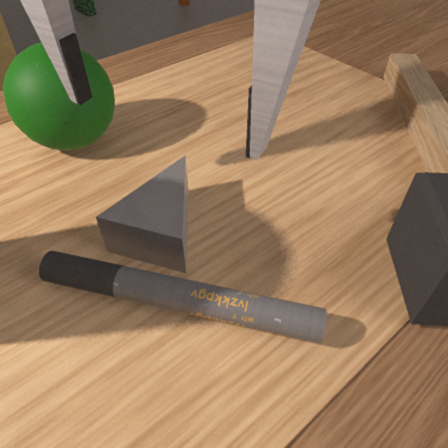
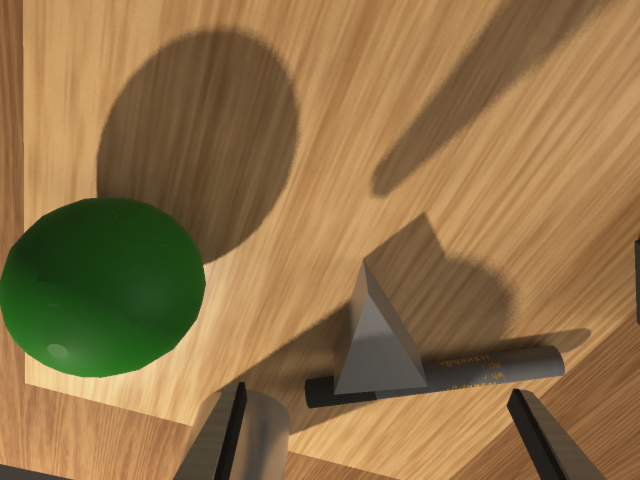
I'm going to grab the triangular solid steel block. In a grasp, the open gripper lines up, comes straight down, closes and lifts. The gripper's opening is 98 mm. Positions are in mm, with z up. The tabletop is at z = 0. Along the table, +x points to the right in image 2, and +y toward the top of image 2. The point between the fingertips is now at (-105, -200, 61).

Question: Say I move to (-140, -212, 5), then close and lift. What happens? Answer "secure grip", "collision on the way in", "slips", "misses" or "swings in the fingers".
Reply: collision on the way in

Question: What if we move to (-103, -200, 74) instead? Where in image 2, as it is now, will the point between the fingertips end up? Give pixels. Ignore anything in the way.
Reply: (386, 427)

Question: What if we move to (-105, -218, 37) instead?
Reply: (367, 374)

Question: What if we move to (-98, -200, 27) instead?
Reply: (382, 328)

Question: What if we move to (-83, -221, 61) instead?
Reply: (425, 429)
